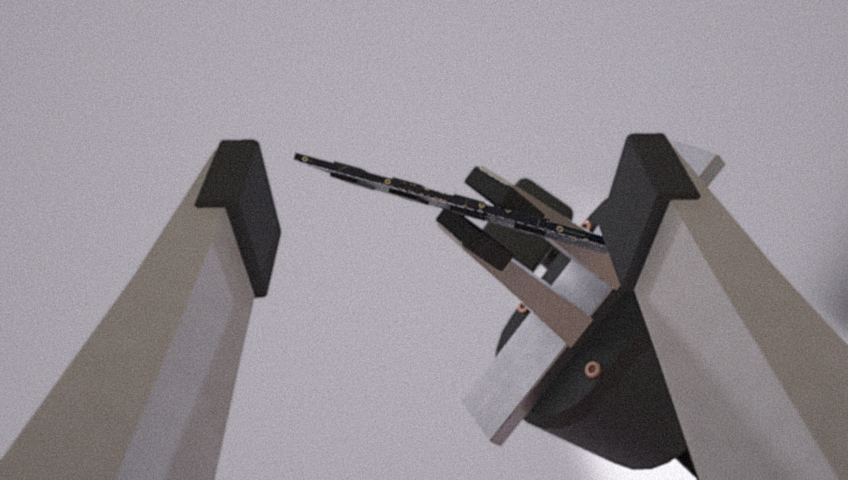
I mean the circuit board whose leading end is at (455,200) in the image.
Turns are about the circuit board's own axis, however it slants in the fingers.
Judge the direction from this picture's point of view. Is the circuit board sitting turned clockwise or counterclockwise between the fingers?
counterclockwise
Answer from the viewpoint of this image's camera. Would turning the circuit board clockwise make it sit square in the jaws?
yes
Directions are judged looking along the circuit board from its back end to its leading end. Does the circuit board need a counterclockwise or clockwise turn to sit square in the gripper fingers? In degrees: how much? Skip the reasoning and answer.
counterclockwise, 21°
